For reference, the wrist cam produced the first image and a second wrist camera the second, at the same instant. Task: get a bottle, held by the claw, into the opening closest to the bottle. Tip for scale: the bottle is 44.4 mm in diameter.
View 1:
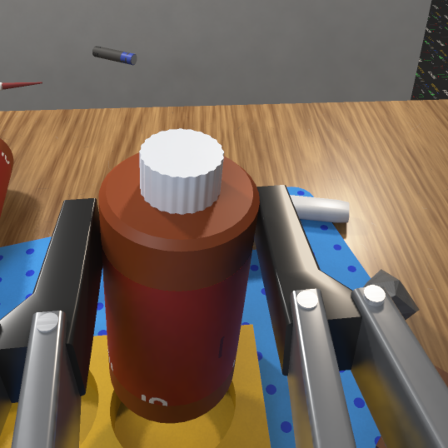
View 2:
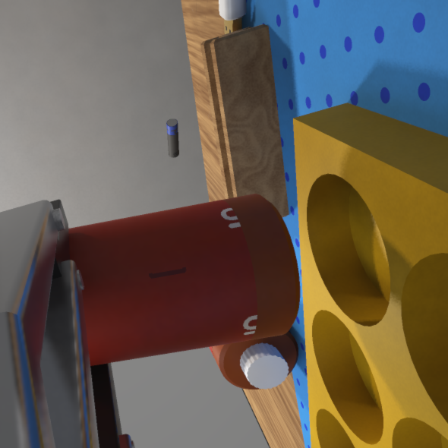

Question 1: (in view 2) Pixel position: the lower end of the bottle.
(270, 263)
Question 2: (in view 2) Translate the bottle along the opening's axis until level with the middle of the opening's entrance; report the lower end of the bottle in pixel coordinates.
(340, 245)
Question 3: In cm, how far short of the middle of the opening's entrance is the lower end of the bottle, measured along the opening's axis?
2.10 cm
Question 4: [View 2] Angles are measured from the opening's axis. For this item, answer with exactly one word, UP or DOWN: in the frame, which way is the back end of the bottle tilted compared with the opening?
UP
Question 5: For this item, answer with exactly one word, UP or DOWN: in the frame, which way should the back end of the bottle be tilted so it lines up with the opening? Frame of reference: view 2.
DOWN
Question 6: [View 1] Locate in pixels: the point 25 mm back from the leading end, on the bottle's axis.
(174, 319)
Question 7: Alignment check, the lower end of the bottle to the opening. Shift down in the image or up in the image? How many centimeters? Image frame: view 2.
0.14 cm down
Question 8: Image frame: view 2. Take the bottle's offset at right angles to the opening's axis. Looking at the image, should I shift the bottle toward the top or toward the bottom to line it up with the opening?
Shift it toward the bottom of the image.
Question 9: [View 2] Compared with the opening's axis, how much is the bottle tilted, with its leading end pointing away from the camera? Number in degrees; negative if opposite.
3
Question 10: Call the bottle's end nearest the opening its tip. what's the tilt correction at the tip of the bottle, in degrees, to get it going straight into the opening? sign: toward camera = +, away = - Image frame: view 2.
+3°
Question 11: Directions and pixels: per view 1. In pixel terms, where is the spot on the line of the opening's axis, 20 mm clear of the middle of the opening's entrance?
(169, 368)
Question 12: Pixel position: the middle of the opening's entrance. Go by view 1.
(173, 399)
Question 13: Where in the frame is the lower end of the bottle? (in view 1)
(172, 363)
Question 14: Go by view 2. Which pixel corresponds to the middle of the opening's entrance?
(342, 250)
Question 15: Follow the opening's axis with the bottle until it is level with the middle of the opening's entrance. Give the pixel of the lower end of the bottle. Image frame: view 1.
(175, 396)
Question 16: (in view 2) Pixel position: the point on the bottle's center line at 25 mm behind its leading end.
(190, 277)
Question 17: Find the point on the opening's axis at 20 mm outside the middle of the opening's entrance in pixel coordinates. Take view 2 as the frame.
(275, 266)
